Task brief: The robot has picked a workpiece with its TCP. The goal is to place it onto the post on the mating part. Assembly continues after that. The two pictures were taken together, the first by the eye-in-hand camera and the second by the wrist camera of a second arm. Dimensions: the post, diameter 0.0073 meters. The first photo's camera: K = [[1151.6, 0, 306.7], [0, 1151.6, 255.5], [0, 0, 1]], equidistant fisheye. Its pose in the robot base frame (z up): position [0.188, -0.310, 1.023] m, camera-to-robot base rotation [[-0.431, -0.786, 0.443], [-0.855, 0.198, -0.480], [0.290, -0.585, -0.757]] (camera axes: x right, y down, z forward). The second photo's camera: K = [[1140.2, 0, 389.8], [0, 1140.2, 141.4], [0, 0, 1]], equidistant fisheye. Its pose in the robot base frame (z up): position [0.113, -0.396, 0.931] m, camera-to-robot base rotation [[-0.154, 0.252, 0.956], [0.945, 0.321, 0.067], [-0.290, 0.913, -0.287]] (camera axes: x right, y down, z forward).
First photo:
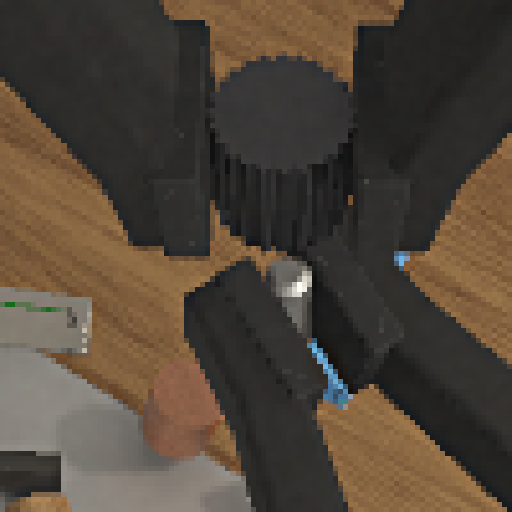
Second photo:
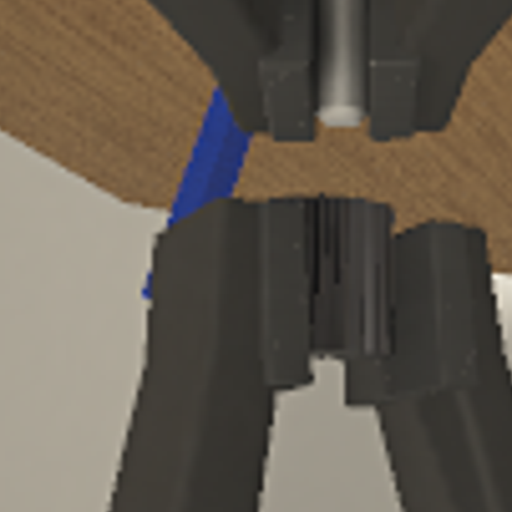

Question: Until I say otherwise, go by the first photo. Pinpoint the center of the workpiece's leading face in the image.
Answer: [280, 195]
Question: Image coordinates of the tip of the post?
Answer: [288, 272]
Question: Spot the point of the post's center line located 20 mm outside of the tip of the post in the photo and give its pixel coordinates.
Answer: [288, 203]
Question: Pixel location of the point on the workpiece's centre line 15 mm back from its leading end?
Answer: [282, 136]
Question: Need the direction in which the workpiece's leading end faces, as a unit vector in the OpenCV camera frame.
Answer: [-0.03, 0.51, 0.86]
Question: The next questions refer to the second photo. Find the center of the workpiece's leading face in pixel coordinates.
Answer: [322, 208]
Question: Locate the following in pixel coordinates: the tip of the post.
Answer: [341, 123]
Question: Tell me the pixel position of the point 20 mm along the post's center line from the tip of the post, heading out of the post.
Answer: [342, 264]
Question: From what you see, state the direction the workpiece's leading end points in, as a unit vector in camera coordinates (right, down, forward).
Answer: [0.01, -0.97, 0.25]
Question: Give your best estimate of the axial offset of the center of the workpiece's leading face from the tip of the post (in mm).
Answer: 10.8
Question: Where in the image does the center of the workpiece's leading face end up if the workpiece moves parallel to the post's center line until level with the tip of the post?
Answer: [322, 135]
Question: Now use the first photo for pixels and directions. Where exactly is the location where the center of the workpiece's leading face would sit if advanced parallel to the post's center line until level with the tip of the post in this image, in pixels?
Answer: [281, 232]
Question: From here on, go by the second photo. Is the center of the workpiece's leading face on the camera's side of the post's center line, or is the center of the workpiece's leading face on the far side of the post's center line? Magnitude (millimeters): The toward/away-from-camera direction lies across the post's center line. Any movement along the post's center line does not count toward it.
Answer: 6.8 mm to the far side
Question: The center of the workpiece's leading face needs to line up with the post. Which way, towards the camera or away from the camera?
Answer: Towards
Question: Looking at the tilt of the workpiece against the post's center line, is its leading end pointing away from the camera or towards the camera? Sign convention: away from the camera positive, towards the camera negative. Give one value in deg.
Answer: 0
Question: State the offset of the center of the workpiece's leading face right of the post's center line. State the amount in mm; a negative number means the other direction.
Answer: -2.8
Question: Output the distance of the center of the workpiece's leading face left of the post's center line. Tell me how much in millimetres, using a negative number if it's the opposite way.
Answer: 2.8
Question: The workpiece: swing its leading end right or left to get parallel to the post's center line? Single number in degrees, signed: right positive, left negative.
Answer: -1
